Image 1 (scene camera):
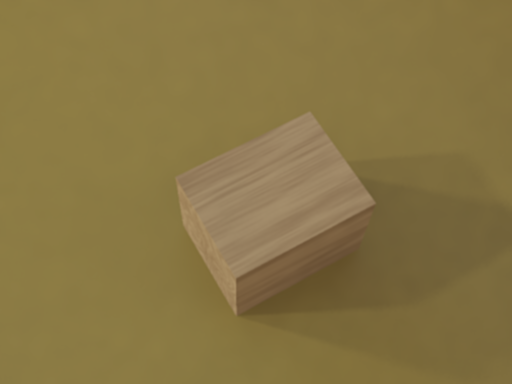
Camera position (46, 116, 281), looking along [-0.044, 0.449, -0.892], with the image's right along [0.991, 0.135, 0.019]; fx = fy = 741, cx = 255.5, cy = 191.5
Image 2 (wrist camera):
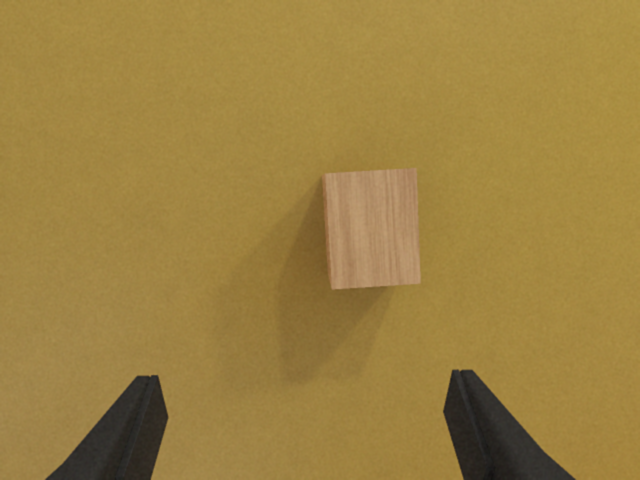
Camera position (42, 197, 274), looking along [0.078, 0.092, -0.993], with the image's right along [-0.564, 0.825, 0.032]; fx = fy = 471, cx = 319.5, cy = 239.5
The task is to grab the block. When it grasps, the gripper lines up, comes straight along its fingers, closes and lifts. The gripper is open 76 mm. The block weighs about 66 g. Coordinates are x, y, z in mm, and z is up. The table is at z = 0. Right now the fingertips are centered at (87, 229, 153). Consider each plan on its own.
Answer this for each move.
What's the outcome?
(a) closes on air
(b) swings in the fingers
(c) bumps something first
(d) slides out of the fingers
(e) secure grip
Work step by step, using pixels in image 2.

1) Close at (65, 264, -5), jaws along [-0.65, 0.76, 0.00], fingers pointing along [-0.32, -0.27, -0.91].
Open fingertips: (311, 286) and (435, 272)
Their height above the table: -5 mm
Way in: a finger hits the table at (440, 292).
Answer: c

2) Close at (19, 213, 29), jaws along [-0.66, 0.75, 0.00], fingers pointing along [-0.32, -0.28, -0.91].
Open fingertips: (280, 173) and (427, 155)
Their height above the table: 29 mm
Way in: clear.
The fingers overlap it by 19 mm from their tips.
Width at the pads: 44 mm
Once gripped, the pads press on it head-on.
Weight: about 66 g
Center of mass: (368, 225)
The pads can hold that.
Answer: e

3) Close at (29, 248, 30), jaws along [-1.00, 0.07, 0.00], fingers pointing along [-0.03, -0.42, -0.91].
Open fingertips: (352, 276) and (445, 162)
Their height above the table: 30 mm
Way in: a finger hits the block at (362, 287).
Answer: c

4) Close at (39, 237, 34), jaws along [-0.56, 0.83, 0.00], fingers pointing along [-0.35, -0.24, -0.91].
Open fingertips: (297, 222) and (444, 224)
Their height above the table: 34 mm
Way in: clear.
The fingers overlap it by 13 mm from their tips.
Width at the pads: 45 mm
Once gripped, the pads press on it head-on.
Weight: about 66 g
Center of mass: (368, 225)
The pads can hold that.
Answer: e

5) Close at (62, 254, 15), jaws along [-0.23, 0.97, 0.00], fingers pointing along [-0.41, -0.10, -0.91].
Open fingertips: (304, 247) and (430, 295)
Their height above the table: 15 mm
Way in: clear.
The fingers overlap it by 30 mm from their tips.
They meet a corner or a slope.
That's too steep for friction to hold.
Answer: d
